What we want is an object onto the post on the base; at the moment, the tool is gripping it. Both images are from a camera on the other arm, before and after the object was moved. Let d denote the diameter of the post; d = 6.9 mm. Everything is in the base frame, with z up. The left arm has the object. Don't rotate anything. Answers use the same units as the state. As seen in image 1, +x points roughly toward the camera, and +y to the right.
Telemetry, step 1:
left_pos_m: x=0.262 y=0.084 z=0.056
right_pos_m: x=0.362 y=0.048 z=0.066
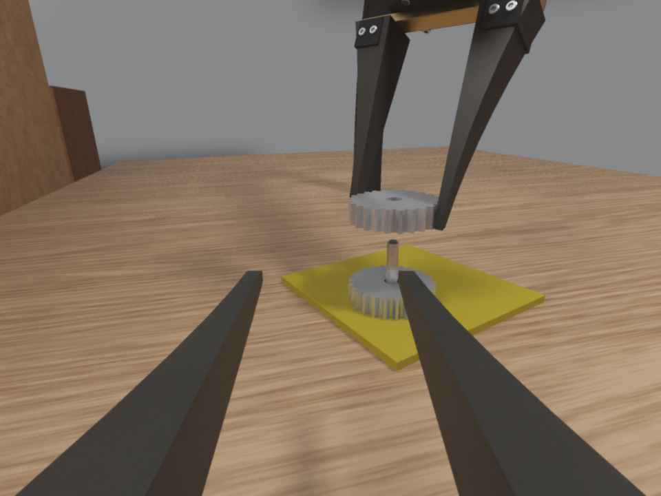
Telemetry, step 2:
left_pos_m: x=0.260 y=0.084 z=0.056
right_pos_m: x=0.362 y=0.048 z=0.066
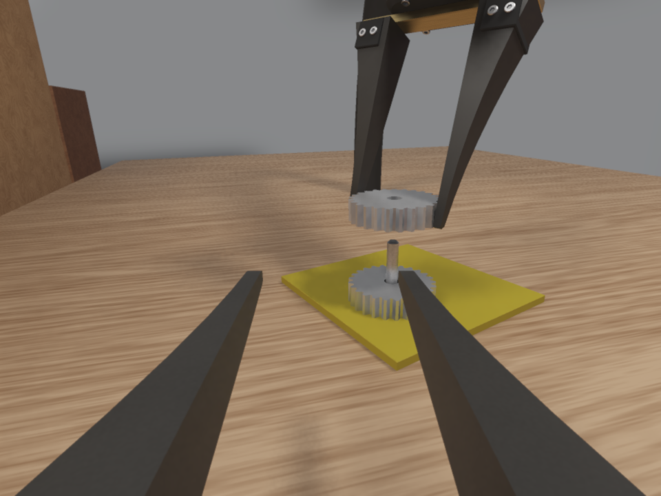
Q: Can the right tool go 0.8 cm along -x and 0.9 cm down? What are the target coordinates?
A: x=0.354 y=0.048 z=0.057
